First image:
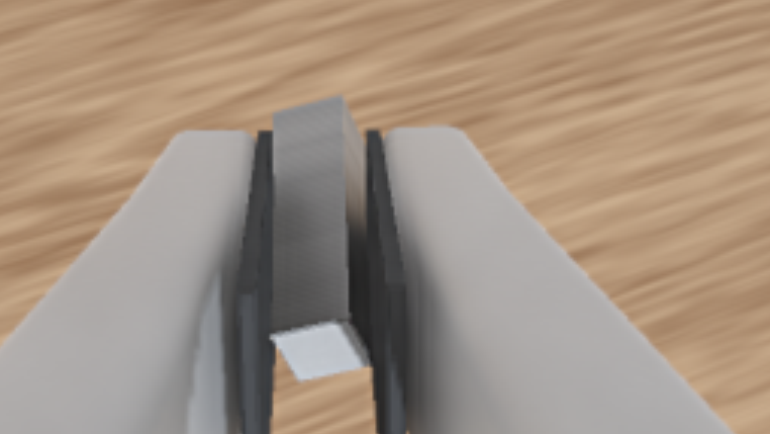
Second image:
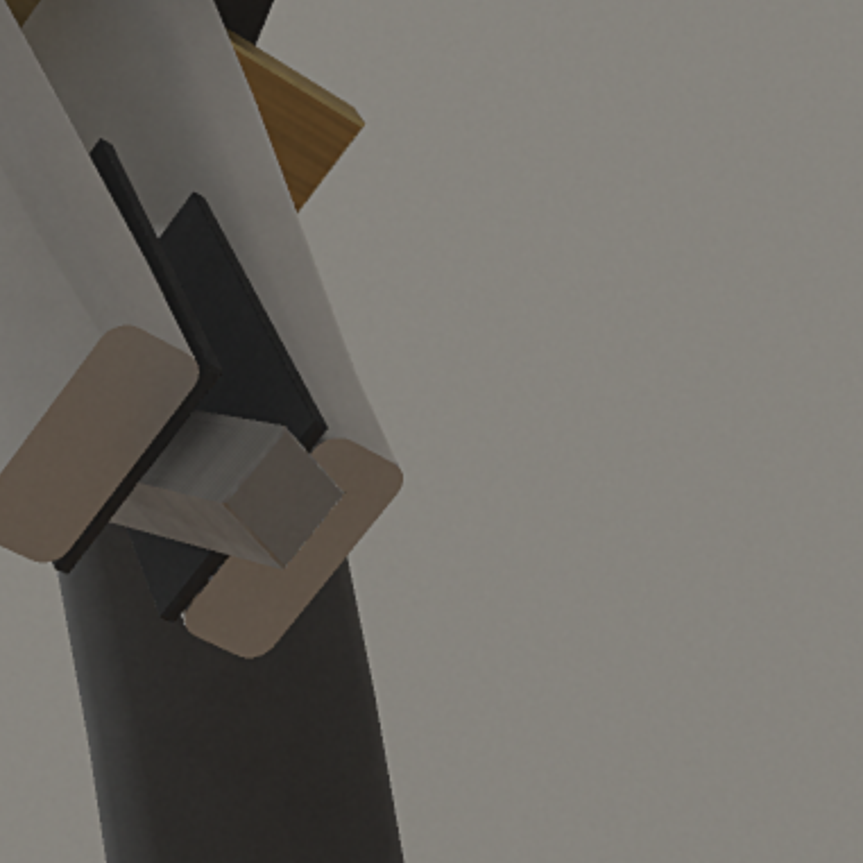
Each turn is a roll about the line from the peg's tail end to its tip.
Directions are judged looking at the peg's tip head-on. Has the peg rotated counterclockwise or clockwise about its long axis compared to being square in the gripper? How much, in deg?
Clockwise, 19 degrees
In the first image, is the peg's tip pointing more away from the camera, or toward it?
Away
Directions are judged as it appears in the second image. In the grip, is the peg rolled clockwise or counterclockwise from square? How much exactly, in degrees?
Clockwise, 19 degrees
